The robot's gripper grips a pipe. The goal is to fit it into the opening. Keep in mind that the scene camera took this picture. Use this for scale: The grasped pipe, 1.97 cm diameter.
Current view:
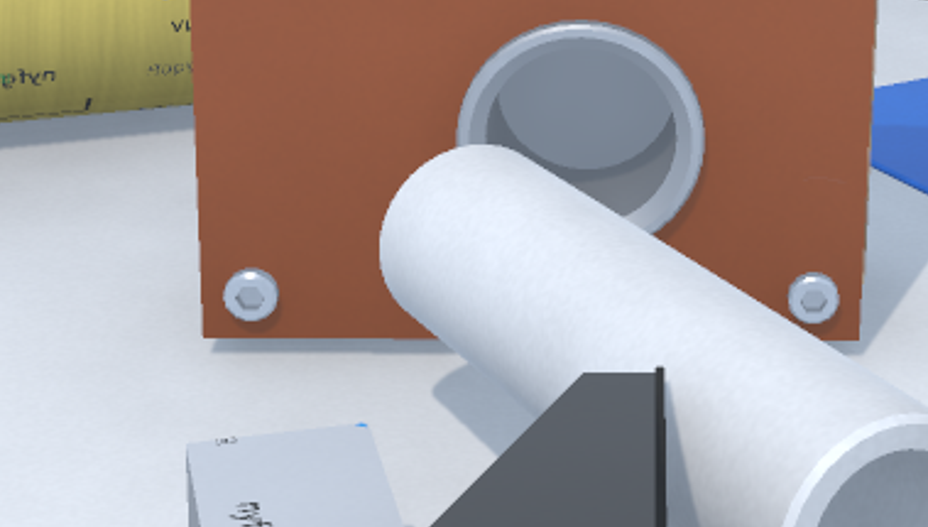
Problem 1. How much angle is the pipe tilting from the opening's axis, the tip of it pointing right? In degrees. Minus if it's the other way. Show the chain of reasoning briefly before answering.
Tip at [471, 237]
50 mm back along its center line: [703, 404]
If it were straight, that would be at [423, 463]
The difference has a component of 269.3 px right
At about 12.0 px/mm, that's 269.3 / 12.0 = 22.4 mm
Its rear end leans asin(22.4 / 50) = 27° that way, so its tip points left
Final answer: -27

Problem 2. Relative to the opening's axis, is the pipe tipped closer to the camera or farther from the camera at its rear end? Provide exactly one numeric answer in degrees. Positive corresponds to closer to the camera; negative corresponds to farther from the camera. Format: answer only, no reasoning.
7

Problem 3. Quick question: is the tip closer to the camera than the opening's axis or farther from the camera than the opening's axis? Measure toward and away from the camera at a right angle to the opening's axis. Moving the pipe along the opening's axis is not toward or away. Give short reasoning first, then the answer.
Tip at [471, 237], opening at [581, 143]
Gap along the axis ≈ 14.7 mm
Pushed straight in, it lands at [481, 187]
Its miss has a component of 57.6 px farther from the camera
Scale that way ≈ 8.66 px/mm
Offset = 57.6 / 8.66 = 6.7 mm
Final answer: Farther
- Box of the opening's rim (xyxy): [485, 53, 675, 231]
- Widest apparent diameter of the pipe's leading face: 195 px
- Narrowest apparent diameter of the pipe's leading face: 167 px
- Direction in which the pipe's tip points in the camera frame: [-0.56, -0.22, 0.80]
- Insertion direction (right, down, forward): [-0.11, -0.29, 0.95]
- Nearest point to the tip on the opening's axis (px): [576, 190]
